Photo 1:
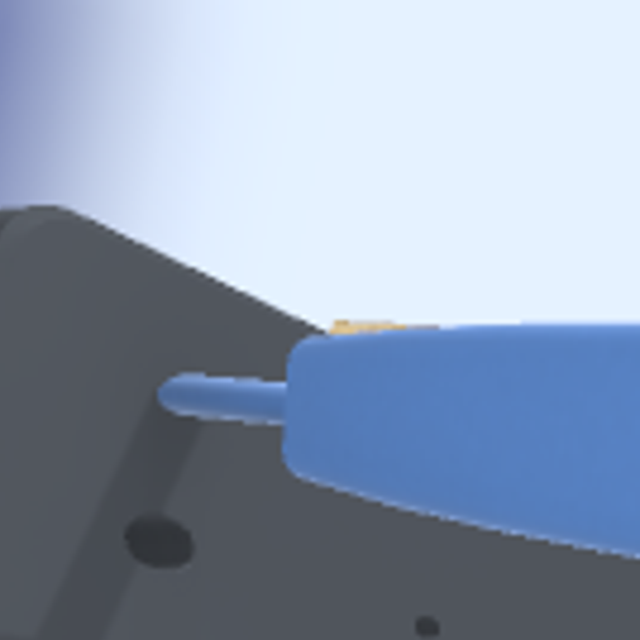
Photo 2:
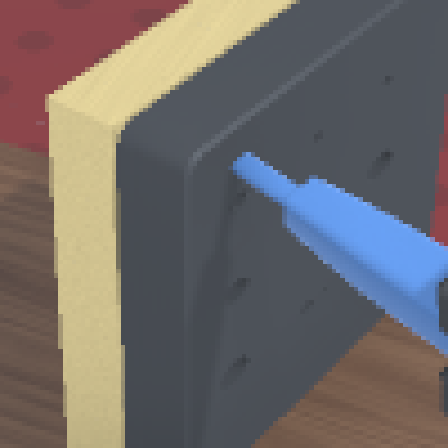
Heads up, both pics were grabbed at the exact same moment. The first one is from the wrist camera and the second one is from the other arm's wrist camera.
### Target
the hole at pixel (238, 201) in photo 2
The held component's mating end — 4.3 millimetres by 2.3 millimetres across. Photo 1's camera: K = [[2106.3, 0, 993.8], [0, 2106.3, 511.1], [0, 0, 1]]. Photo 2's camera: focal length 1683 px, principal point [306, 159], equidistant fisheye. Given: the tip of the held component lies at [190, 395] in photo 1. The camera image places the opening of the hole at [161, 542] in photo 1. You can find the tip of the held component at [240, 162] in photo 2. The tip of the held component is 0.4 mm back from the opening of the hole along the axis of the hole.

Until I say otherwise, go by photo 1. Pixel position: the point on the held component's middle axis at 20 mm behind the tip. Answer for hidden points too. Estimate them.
[443, 419]

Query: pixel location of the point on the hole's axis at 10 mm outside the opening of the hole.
[300, 544]

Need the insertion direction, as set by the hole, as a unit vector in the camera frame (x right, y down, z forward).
[-0.90, 0.00, 0.43]

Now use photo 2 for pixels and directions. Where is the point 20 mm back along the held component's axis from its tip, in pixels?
[337, 227]

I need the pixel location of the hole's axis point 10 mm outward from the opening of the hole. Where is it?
[289, 224]

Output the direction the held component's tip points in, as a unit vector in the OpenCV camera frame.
[-0.76, -0.50, 0.43]

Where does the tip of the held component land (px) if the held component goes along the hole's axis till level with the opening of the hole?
[238, 161]

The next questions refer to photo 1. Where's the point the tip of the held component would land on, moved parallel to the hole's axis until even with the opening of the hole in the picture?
[184, 395]

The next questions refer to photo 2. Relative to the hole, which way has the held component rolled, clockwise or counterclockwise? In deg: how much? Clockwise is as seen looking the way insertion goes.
15° counterclockwise

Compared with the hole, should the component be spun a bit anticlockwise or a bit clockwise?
clockwise

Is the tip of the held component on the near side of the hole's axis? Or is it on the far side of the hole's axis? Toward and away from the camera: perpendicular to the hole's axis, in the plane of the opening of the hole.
near side

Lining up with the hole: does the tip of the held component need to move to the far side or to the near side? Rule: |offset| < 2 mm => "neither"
far side

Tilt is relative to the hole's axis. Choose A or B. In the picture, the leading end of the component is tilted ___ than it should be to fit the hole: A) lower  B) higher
B

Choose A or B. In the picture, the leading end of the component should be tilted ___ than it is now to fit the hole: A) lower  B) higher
A

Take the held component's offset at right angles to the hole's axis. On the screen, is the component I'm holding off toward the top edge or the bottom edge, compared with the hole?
top

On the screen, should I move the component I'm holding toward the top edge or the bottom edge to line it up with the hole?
bottom
